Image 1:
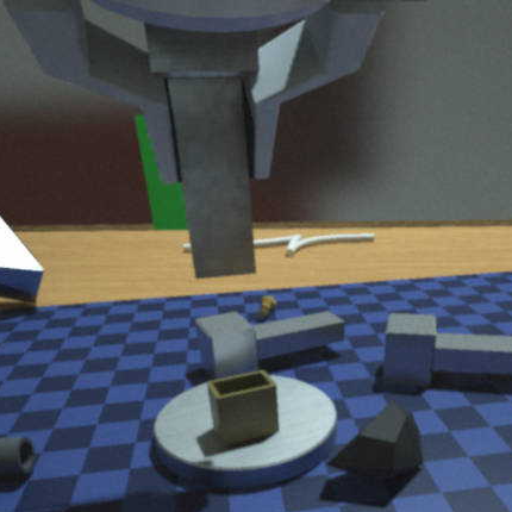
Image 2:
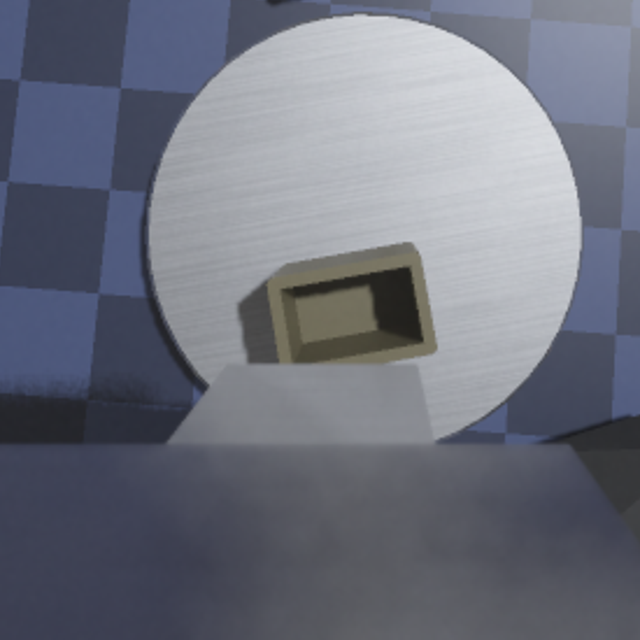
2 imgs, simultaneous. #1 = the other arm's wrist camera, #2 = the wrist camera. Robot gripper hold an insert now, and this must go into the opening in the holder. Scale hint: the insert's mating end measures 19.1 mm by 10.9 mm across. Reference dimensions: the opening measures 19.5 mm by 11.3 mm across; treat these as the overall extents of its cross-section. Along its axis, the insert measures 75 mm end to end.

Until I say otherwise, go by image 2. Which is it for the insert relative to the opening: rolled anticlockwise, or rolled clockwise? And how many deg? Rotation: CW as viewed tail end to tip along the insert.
clockwise, 10 degrees

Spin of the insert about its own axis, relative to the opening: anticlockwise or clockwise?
clockwise

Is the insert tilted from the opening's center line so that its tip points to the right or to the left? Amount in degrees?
0 degrees

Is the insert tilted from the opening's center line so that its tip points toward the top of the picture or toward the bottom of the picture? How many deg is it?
0 degrees

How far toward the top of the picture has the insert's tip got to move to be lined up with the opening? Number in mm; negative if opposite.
3

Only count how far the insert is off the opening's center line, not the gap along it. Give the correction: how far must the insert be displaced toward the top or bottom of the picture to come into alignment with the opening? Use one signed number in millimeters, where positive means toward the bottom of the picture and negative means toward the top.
-3 mm
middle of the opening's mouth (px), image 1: [241, 383]
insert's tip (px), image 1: [224, 271]
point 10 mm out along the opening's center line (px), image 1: [238, 359]
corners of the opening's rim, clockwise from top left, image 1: [212, 382], [260, 372], [271, 384], [220, 395]
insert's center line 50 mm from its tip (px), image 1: [204, 87]
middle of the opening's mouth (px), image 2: [351, 316]
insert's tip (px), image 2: [321, 420]
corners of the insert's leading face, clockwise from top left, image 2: [226, 364], [417, 364], [418, 477], [224, 477]
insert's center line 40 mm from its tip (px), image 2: [278, 626]
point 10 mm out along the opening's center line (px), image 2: [350, 328]
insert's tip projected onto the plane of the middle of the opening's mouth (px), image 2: [338, 339]
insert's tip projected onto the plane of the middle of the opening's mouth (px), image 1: [237, 388]
